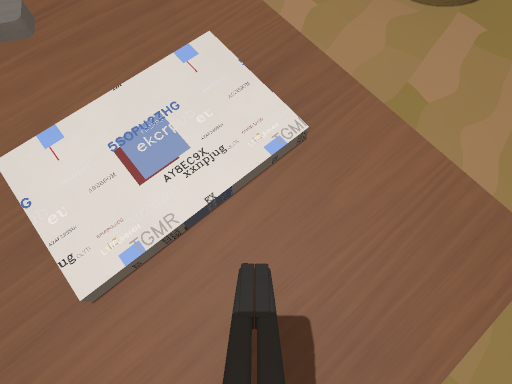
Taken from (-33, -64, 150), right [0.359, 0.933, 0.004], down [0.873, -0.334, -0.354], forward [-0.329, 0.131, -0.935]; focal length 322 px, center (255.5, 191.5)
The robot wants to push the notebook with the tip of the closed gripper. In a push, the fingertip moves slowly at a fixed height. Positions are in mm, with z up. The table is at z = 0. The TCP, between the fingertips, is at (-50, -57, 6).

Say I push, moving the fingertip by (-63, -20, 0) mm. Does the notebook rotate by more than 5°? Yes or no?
No

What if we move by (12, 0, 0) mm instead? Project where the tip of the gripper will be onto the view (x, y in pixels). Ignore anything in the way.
(265, 296)

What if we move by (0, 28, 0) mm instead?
(313, 246)

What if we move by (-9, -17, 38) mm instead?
(198, 247)

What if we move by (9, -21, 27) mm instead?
(206, 307)

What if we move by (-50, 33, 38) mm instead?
(287, 104)
